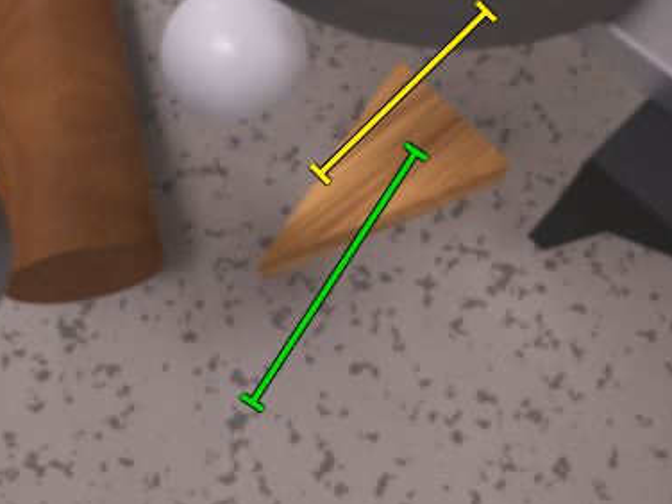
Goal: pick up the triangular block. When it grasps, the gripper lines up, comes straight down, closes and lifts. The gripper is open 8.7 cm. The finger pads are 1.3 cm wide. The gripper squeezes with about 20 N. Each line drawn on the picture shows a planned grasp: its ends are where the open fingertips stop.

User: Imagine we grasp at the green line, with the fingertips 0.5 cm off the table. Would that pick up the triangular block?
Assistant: No.
